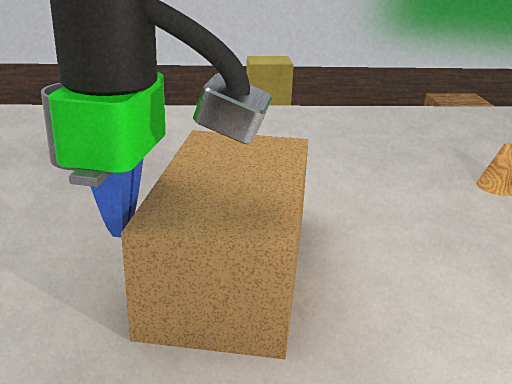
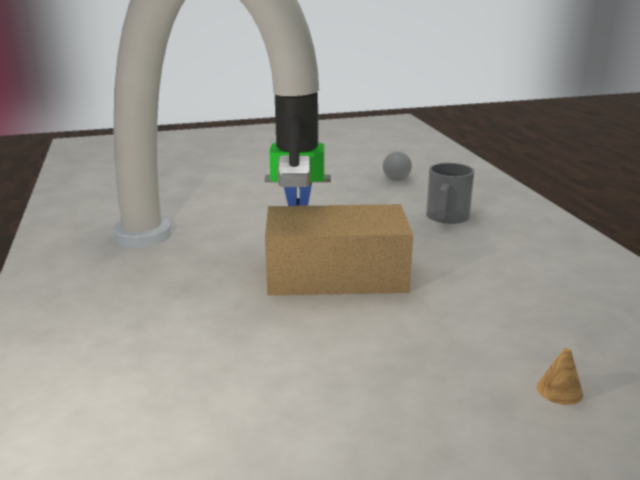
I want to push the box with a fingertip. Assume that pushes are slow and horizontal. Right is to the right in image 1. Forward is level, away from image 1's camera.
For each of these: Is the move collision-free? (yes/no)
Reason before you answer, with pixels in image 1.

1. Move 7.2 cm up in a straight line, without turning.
Path of the gripper's tip: (121, 233) to (114, 137)
Height above the table: 5.9 cm to 13.1 cm
Nothing is in the way.
Answer: yes
